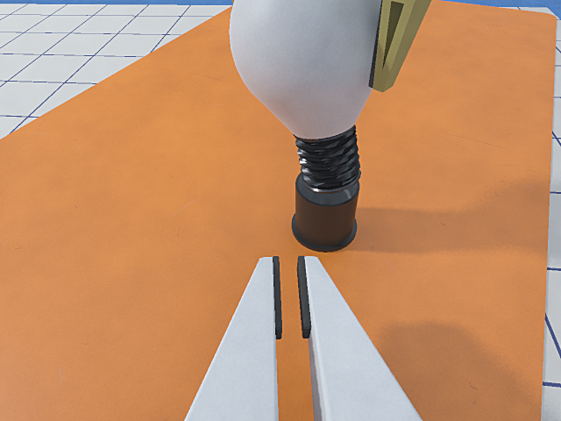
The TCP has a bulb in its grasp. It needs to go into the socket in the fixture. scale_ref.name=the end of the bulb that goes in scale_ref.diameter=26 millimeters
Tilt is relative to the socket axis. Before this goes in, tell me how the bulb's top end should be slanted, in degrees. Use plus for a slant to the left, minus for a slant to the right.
-12°
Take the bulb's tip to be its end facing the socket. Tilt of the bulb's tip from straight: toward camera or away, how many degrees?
Toward, 10°
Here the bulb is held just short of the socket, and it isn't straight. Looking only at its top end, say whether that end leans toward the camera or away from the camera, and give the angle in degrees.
Away from the camera, 10°
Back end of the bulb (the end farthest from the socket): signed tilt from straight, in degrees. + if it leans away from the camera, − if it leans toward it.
10°
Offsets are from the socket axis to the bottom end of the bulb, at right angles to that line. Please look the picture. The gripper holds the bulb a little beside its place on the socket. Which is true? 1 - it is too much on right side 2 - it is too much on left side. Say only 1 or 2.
1
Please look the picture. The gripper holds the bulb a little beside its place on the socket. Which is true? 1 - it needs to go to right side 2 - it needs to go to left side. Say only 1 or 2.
2
